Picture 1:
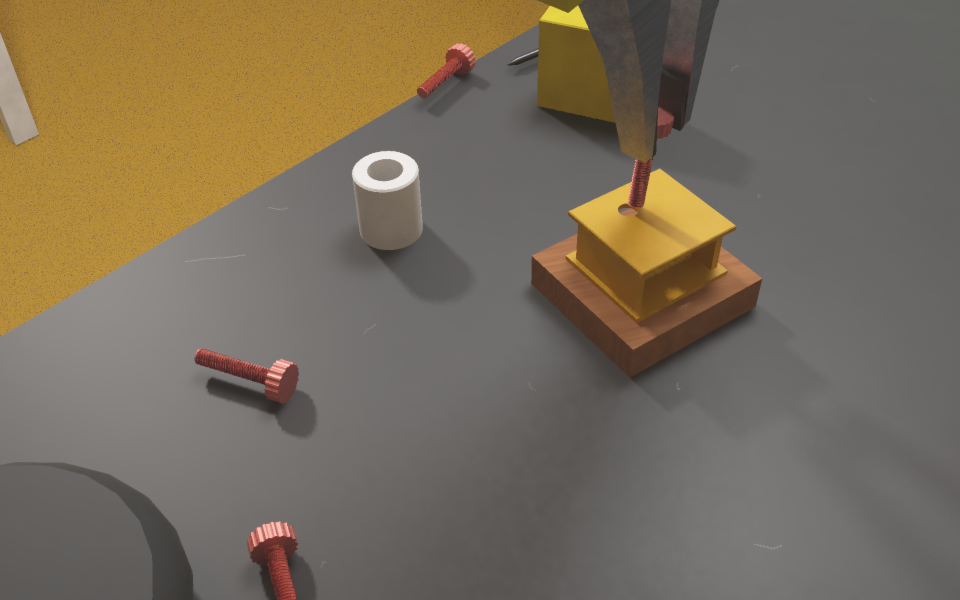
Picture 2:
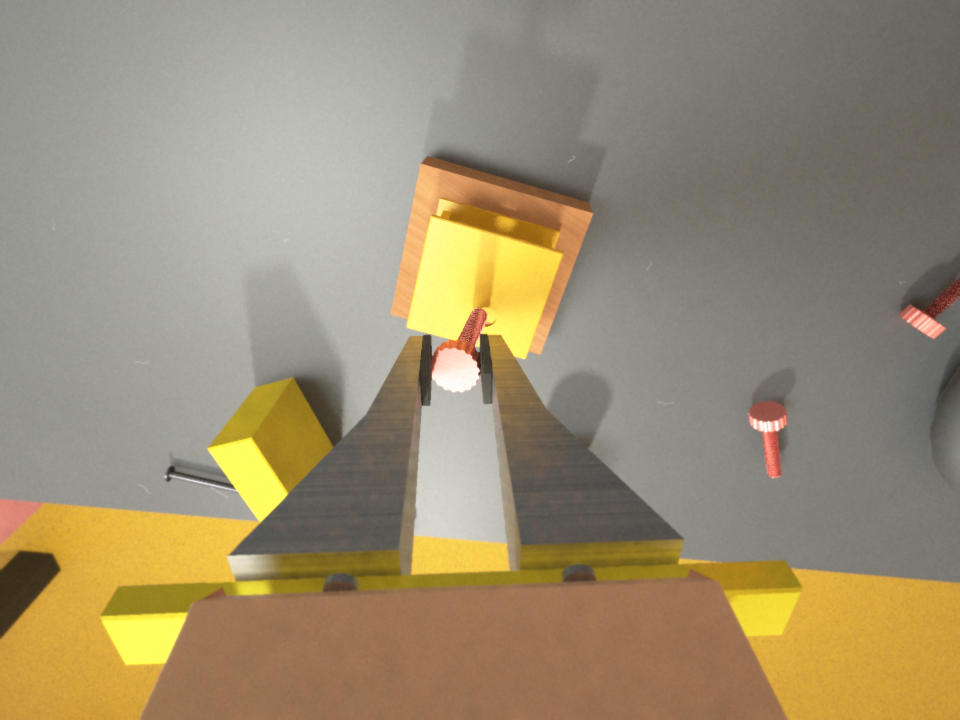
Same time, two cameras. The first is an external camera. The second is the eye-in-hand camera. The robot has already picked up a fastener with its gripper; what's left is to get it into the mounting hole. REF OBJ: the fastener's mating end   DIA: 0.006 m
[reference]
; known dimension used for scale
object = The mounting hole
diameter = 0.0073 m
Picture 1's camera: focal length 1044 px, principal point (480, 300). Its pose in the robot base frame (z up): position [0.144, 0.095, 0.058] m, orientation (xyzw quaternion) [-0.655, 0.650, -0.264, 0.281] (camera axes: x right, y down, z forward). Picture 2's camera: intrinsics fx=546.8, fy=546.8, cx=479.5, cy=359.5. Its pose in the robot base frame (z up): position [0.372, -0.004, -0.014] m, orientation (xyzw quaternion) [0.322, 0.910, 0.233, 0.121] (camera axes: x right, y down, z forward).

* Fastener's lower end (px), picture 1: (635, 204)
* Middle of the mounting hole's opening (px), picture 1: (628, 209)
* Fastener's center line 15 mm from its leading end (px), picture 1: (642, 168)
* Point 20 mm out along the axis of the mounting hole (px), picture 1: (632, 164)
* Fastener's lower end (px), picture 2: (479, 315)
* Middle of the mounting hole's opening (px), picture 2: (485, 317)
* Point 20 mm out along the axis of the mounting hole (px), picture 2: (482, 345)
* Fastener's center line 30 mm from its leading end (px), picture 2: (458, 360)
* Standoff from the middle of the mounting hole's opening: 2.2 mm
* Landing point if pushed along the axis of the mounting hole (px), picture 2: (479, 312)
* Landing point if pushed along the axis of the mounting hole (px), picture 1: (635, 208)
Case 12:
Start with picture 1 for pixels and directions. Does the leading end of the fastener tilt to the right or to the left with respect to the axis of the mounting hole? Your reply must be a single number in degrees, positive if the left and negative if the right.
4
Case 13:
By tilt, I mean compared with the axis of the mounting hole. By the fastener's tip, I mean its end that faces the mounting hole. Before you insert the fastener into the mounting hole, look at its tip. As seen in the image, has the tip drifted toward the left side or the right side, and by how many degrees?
The left side, 4 degrees
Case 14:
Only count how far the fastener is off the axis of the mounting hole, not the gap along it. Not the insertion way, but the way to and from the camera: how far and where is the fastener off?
1.0 mm too far from the camera
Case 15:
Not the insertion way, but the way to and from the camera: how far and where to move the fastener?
1.0 mm closer to the camera
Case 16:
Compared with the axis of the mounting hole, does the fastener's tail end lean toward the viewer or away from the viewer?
Away
